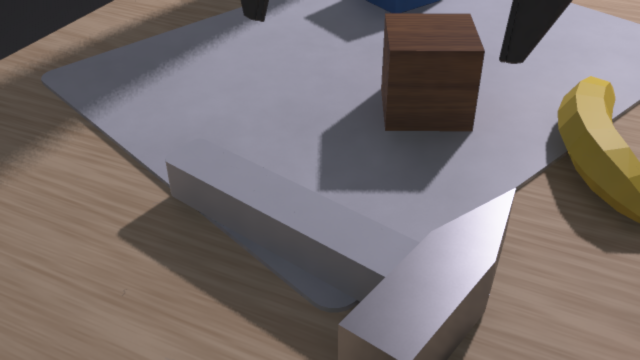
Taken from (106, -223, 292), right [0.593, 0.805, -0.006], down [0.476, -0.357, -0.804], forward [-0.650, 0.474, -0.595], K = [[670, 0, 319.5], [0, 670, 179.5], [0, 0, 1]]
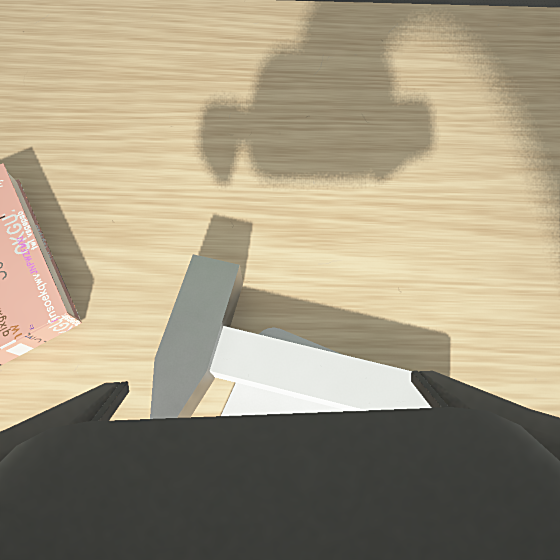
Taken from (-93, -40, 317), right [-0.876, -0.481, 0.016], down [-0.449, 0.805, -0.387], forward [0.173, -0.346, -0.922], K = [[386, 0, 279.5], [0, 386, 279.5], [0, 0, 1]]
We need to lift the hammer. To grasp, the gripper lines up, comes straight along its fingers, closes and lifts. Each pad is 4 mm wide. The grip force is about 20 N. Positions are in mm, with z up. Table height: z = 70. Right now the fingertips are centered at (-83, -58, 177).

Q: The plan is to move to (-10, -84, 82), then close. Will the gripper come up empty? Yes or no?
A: No

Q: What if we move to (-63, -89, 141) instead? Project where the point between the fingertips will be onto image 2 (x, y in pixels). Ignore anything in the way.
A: (268, 311)

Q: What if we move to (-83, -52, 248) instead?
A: (254, 351)

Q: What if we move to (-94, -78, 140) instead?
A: (313, 364)

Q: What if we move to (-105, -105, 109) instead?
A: (348, 341)
